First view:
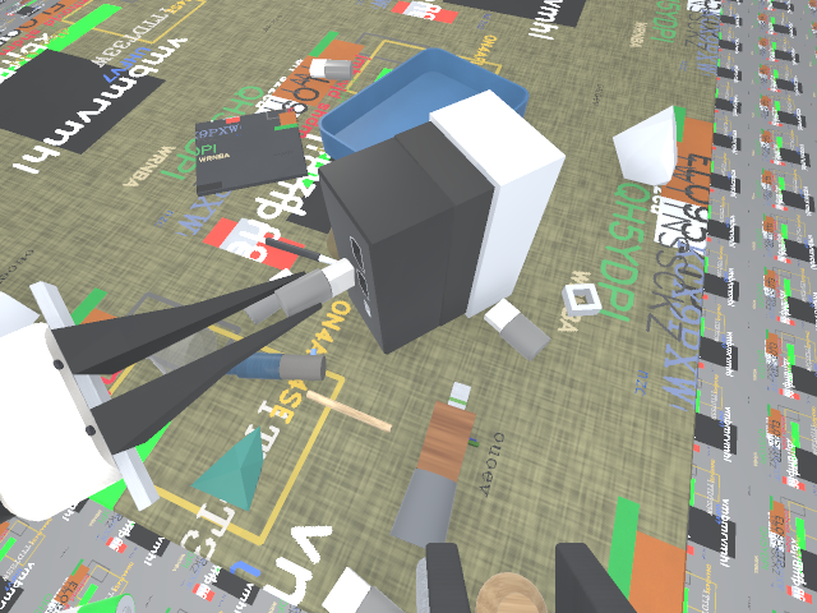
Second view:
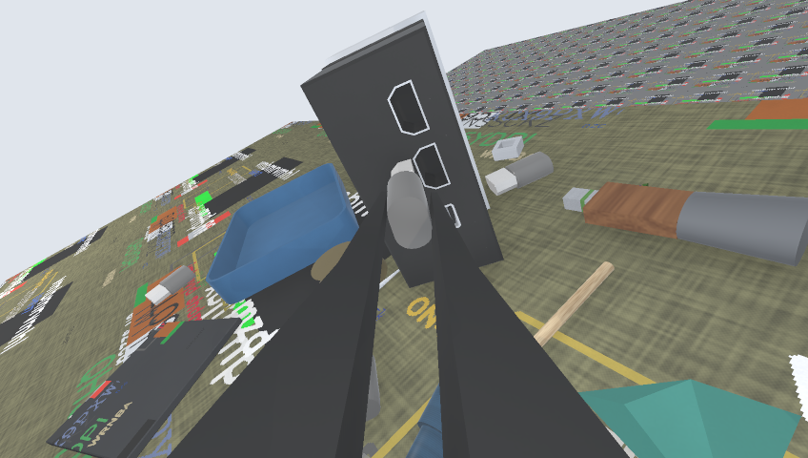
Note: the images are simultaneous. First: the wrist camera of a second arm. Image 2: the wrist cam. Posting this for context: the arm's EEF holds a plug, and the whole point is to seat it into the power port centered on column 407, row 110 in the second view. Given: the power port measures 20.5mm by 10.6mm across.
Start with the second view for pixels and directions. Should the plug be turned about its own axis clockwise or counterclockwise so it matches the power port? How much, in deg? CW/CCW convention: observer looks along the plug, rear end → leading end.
Counterclockwise, 7°

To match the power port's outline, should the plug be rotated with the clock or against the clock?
against

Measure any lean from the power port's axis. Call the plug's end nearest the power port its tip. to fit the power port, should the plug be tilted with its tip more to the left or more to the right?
right

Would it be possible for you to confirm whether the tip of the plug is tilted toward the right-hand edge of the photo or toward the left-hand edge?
It is tilted toward the left-hand edge.

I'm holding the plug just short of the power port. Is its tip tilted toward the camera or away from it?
Away from the camera.

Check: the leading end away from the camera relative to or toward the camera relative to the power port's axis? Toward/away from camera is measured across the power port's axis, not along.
Away

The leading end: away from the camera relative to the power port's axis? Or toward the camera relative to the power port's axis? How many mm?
Away, 32.3 mm

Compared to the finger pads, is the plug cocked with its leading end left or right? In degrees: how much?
Left, 3°
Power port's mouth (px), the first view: (357, 253)
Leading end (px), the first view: (350, 270)
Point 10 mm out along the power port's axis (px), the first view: (339, 261)
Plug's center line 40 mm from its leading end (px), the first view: (288, 303)
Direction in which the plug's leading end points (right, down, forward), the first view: [0.82, -0.48, 0.32]
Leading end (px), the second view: (406, 181)
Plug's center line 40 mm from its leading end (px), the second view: (410, 219)
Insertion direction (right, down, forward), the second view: [0.02, -0.53, 0.85]
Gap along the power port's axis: 1.8 mm
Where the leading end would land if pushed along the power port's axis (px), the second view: (406, 180)
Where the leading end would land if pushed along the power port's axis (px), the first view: (352, 269)

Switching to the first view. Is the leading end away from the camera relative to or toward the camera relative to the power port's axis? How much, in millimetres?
Away, 31.7 mm

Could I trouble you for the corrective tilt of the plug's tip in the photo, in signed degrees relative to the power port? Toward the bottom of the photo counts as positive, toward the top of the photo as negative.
+2°

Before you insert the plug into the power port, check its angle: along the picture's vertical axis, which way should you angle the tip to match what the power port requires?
Down
